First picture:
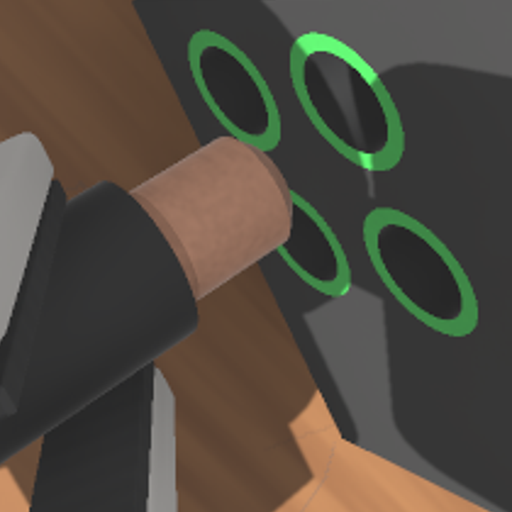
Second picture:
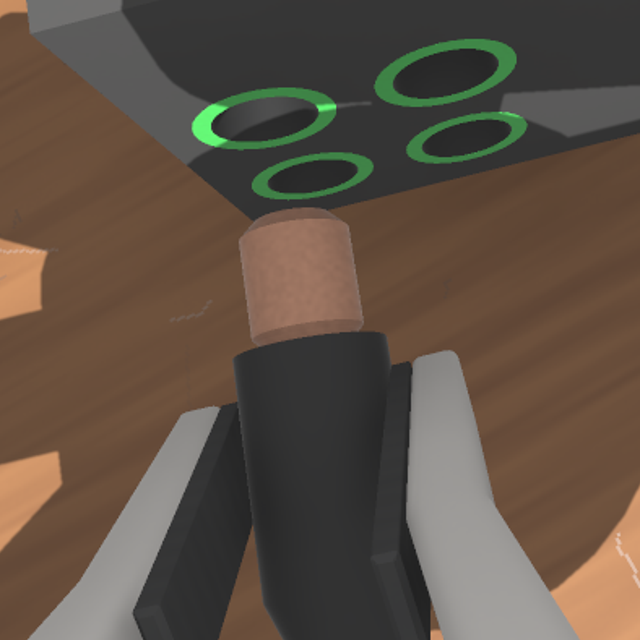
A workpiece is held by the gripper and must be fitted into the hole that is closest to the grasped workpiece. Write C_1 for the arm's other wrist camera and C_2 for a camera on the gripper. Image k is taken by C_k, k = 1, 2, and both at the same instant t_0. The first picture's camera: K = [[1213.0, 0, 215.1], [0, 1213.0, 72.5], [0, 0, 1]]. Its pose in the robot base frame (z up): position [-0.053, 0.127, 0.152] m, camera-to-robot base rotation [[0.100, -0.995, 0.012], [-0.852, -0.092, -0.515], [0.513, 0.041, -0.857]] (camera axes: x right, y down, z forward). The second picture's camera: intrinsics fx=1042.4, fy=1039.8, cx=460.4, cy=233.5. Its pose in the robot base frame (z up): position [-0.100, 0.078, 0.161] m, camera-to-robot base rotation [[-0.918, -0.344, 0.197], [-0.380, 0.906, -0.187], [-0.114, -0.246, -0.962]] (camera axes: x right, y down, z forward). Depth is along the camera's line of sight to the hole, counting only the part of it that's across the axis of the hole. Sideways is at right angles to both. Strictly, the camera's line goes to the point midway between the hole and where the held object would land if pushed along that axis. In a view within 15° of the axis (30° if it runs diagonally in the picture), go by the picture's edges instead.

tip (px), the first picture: (264, 181)
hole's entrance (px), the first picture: (344, 102)
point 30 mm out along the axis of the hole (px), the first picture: (105, 272)
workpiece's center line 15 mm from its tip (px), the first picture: (135, 263)
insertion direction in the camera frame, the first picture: [0.76, -0.49, 0.43]
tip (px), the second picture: (292, 219)
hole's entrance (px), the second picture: (265, 120)
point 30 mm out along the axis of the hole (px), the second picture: (313, 384)
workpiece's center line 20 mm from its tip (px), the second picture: (318, 406)
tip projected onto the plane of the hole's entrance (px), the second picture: (272, 113)
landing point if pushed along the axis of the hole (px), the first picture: (357, 114)
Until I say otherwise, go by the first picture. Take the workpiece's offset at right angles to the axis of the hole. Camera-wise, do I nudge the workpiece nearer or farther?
farther
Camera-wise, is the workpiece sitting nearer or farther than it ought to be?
nearer
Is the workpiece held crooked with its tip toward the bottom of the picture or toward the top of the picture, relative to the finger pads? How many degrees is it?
down, 3 deg
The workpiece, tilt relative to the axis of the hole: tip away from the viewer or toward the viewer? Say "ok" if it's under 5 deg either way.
ok
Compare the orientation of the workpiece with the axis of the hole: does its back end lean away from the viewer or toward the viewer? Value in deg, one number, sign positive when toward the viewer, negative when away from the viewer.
-1
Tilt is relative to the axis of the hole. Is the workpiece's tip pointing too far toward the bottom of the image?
Yes
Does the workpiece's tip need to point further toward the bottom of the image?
No
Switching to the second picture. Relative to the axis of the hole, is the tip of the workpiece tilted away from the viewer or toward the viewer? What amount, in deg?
toward, 2 deg
